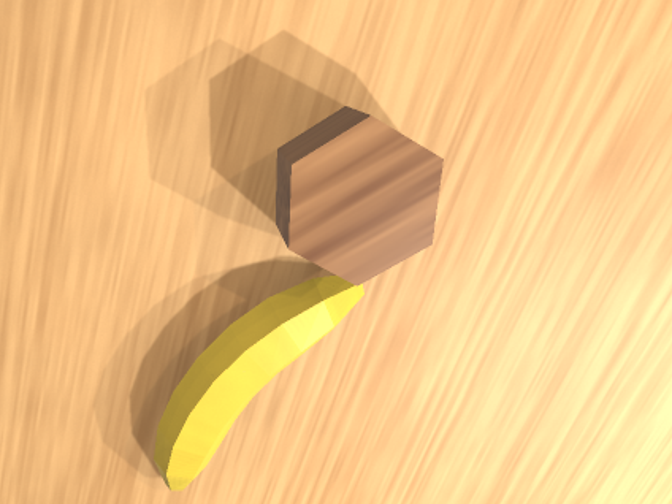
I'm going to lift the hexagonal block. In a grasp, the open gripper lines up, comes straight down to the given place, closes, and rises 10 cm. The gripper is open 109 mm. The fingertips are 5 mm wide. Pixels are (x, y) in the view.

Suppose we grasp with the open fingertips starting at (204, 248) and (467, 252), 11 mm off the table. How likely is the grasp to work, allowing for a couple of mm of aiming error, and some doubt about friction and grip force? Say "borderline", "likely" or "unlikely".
borderline
